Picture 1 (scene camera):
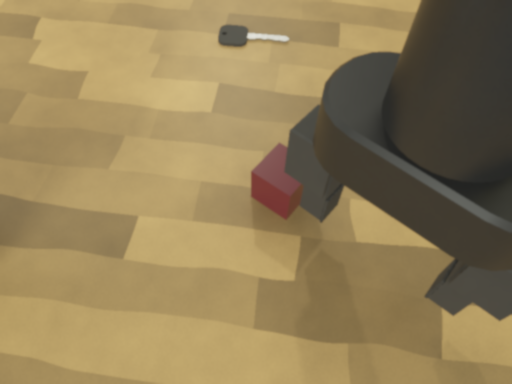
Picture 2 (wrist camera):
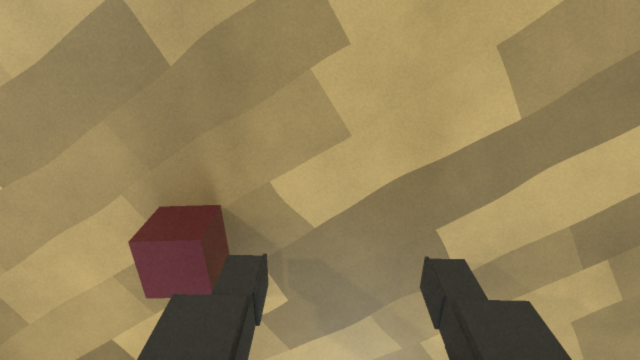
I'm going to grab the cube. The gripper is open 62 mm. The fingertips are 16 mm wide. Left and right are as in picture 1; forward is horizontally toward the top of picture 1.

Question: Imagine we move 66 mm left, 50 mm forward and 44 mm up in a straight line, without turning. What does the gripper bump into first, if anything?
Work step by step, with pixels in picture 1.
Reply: Path of the gripper's tip: [378, 248] to [253, 116]
Height above the table: 20 mm to 64 mm
After 7 mm, a finger hits the cube at [290, 195].
Answer: The cube
